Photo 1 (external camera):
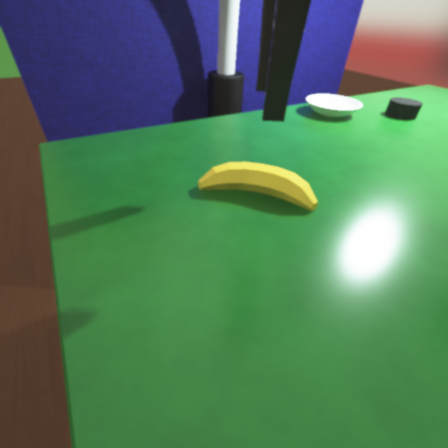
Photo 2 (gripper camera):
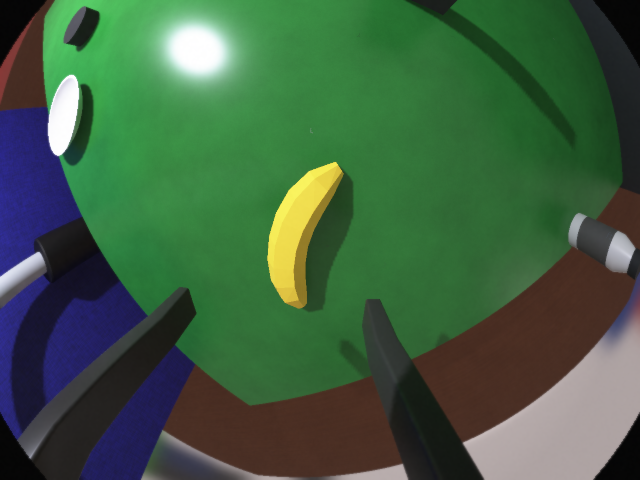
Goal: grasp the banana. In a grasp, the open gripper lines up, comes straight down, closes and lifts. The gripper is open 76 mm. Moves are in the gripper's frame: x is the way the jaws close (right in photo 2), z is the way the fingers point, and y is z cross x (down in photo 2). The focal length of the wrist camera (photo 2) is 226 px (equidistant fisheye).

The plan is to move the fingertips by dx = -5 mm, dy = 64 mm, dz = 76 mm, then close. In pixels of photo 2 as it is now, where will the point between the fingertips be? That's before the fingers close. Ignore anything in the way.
(292, 312)

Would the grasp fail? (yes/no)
yes
